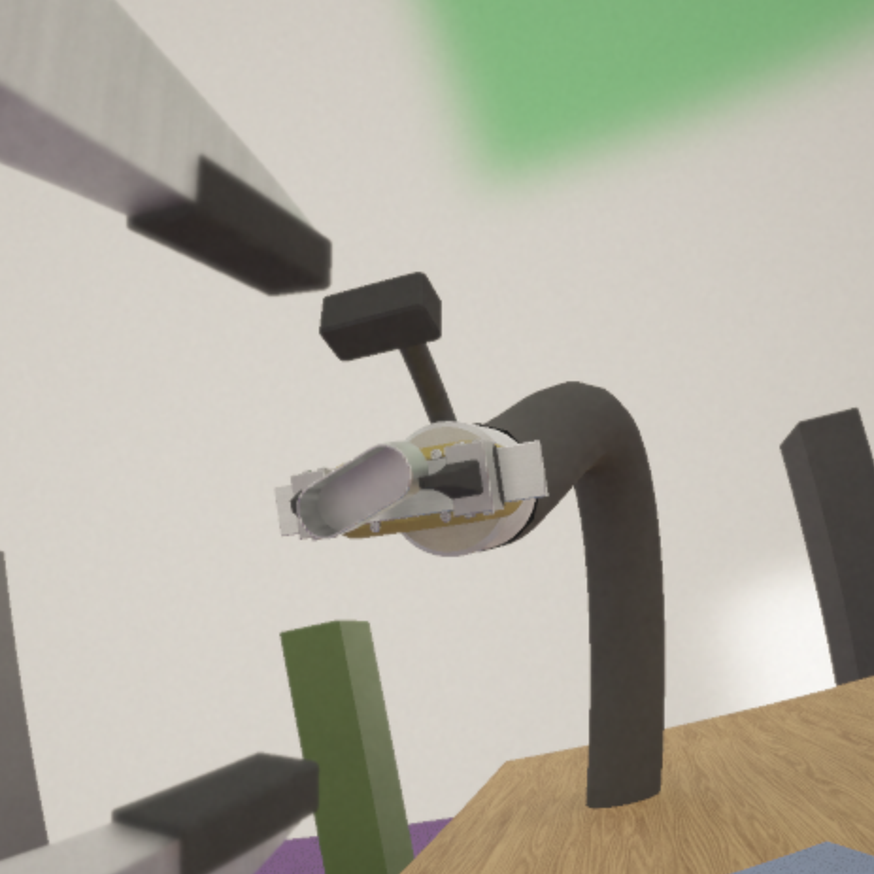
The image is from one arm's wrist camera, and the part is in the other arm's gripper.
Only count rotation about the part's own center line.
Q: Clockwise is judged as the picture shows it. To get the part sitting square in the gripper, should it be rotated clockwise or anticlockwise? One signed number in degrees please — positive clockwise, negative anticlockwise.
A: 19
